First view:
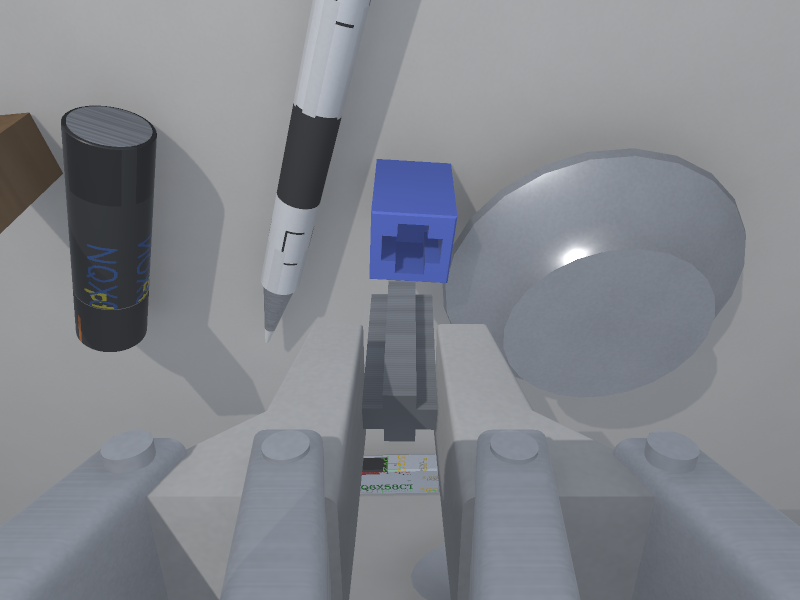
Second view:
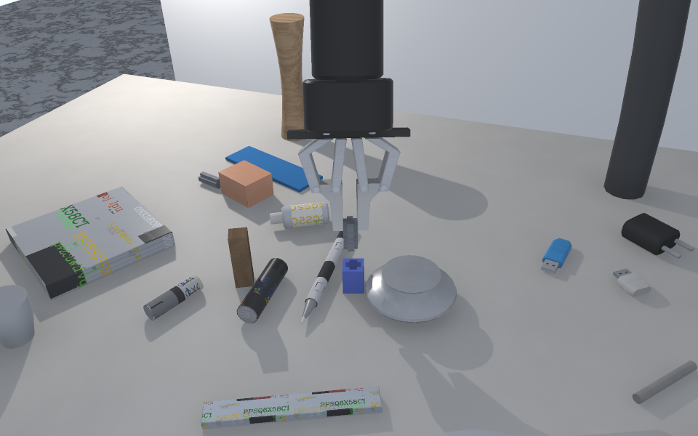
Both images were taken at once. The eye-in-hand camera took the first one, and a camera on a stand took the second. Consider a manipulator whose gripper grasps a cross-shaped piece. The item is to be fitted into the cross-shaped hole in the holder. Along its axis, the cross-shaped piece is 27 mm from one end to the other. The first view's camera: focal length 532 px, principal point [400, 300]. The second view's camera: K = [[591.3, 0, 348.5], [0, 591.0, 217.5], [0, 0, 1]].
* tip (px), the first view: [401, 304]
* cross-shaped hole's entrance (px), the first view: [411, 250]
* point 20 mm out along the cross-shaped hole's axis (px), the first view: [411, 311]
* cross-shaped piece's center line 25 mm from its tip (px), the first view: [399, 408]
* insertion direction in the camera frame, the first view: [0.02, -0.65, 0.76]
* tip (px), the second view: [350, 247]
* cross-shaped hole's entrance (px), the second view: [353, 264]
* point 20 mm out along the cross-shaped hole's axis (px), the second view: [352, 245]
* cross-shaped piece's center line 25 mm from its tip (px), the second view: [350, 222]
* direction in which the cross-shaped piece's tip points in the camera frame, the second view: [0.02, 0.83, 0.56]
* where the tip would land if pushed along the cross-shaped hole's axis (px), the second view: [351, 264]
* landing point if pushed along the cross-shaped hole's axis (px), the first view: [402, 249]
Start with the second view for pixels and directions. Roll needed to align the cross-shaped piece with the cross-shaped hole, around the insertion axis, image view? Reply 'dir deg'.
cw 3.4
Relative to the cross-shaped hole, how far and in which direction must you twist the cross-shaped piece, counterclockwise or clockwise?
Twist it 3.4° clockwise.
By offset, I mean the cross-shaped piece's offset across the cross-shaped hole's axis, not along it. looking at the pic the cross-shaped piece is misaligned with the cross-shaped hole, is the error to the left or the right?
to the left
